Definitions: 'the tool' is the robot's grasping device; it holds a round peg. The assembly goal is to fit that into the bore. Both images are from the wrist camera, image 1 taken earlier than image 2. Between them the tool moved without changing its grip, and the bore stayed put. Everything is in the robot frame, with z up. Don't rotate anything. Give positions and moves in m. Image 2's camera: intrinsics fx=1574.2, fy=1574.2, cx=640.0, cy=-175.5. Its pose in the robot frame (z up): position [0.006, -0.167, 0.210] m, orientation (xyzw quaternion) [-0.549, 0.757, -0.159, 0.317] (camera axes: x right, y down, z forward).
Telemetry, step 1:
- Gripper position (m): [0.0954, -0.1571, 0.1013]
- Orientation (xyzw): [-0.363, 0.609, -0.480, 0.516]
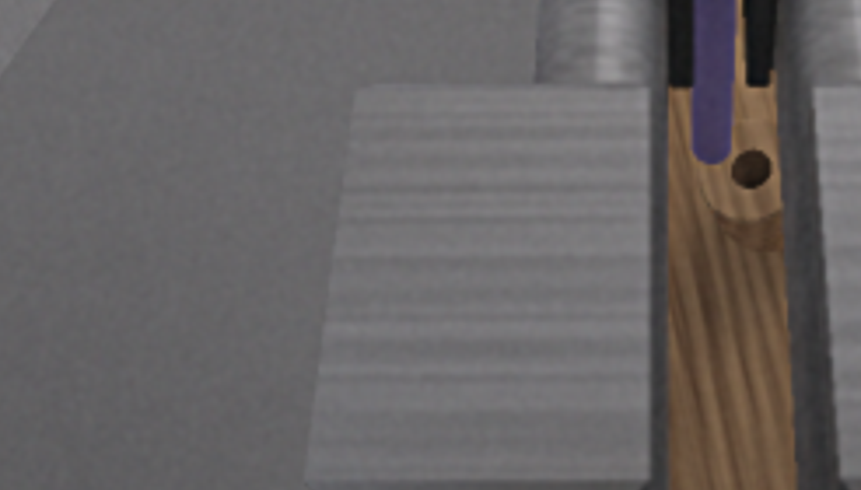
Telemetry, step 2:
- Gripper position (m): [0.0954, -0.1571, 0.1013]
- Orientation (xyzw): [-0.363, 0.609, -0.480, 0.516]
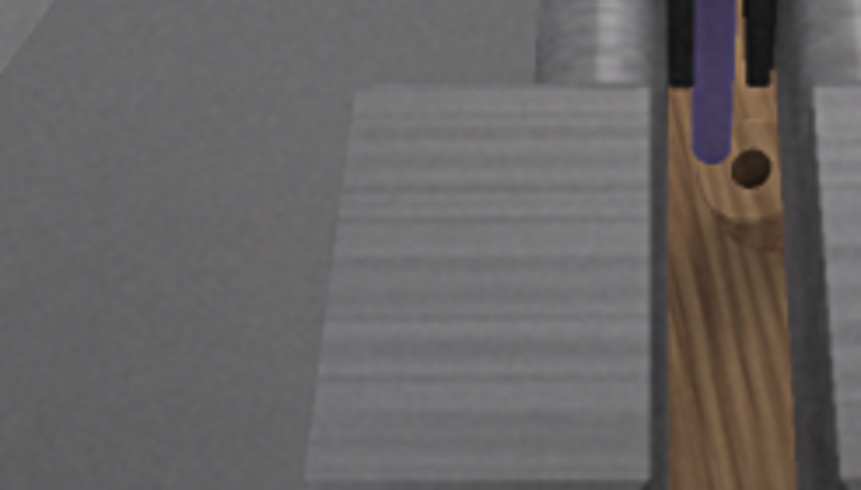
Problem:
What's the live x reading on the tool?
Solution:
0.0954
